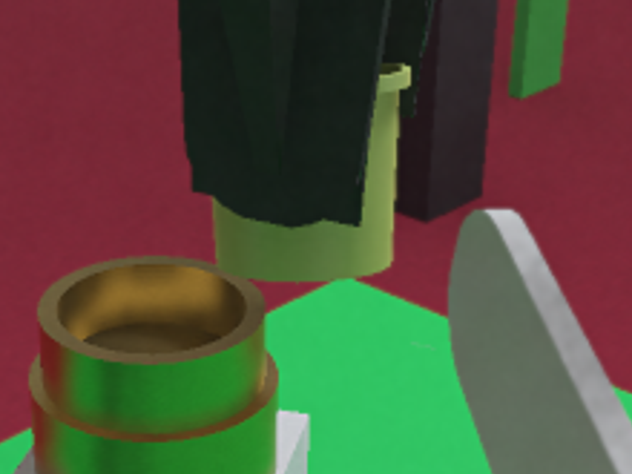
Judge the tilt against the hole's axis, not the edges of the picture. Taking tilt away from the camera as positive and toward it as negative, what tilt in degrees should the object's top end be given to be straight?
-14°
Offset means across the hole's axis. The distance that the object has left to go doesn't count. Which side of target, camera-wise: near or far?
Near.
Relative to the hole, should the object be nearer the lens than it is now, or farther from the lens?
Farther
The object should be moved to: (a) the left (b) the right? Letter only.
a
